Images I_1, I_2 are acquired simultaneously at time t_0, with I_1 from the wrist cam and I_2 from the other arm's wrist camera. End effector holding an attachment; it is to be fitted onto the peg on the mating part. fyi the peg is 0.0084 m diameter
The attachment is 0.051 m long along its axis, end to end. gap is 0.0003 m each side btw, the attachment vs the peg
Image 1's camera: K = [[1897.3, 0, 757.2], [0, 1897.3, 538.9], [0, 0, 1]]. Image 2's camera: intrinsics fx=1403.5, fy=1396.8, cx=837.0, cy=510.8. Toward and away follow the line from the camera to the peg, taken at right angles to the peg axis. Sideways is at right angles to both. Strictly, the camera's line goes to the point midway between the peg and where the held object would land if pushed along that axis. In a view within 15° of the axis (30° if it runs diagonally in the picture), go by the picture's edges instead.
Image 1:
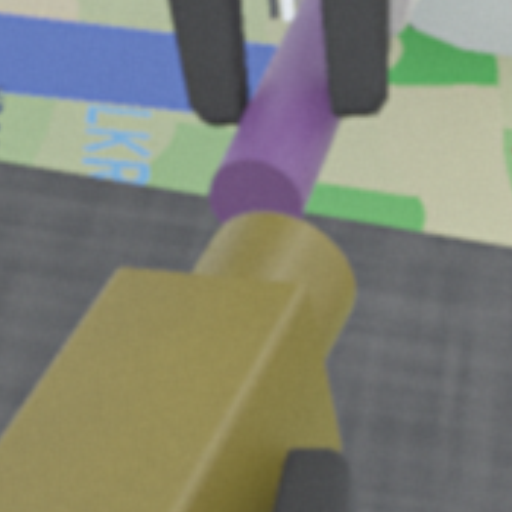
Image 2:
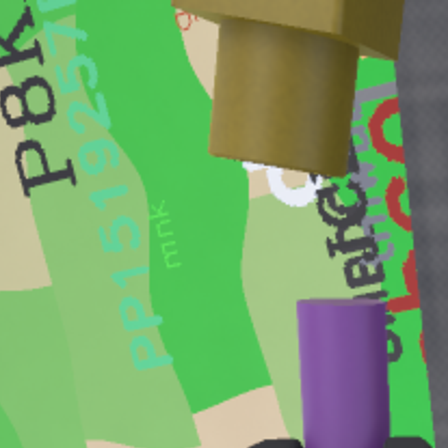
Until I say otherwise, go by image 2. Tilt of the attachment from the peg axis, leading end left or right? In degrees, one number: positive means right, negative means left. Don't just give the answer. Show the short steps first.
Leading end at [277, 167]
10 mm back along its center line: [288, 61]
If it were straight, that would be at [271, 59]
The difference has a component of 16.4 px right
At about 11.28 px/mm, that's 16.4 / 11.28 = 1.5 mm
Its rear end leans asin(1.5 / 10) = 9° that way, so its leading end points left
Final answer: -9
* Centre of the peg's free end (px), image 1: [255, 201]
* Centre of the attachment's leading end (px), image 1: [284, 273]
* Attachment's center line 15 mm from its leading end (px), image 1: [220, 383]
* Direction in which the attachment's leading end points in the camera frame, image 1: [0.15, -0.68, 0.72]
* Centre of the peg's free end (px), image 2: [341, 301]
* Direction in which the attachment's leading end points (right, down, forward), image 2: [-0.17, 0.97, 0.17]
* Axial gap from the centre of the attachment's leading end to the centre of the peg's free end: 12.8 mm
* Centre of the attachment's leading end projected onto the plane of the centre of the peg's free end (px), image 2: [285, 300]
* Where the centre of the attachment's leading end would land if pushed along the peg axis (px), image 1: [315, 197]
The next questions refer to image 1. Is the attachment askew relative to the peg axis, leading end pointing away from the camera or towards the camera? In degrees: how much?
7° towards
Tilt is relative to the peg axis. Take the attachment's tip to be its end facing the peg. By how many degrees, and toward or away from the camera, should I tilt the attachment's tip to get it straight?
7 degrees, away from the camera.
